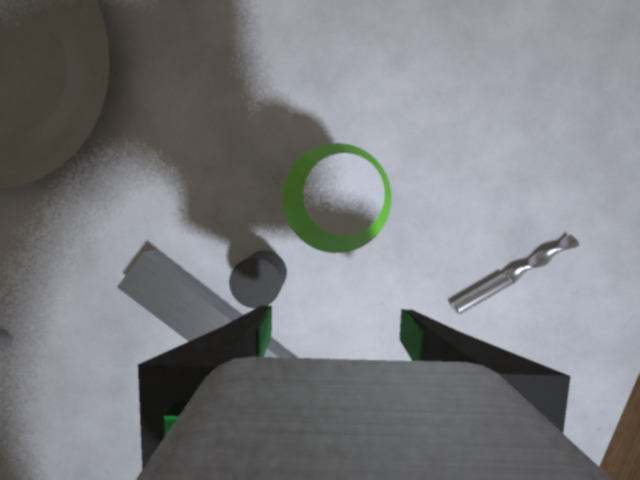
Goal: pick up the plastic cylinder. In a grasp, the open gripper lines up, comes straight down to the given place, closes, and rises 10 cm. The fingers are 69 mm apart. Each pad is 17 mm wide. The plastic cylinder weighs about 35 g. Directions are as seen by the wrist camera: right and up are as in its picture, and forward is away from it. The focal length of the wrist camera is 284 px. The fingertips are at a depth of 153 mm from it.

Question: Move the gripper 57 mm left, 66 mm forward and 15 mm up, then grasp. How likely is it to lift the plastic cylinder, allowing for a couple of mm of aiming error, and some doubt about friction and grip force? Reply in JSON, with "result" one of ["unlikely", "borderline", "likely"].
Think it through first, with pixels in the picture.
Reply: Open fingertips: (212, 277) and (301, 279)
Their height above the table: 19 mm
Way in: clear.
The fingers overlap it by 17 mm from their tips.
Width at the pads: 37 mm
Once gripped, the pads press on it head-on.
Weight: about 35 g
Center of mass: (260, 277), 1 mm horizontally from the middle of where it's gripped
The pads can hold that.
Answer: {"result": "likely"}

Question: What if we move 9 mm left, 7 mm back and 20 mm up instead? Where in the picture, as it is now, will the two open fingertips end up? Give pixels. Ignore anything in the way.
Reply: (252, 285) and (386, 289)

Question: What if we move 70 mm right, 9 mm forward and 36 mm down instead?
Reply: (397, 378) and (517, 382)
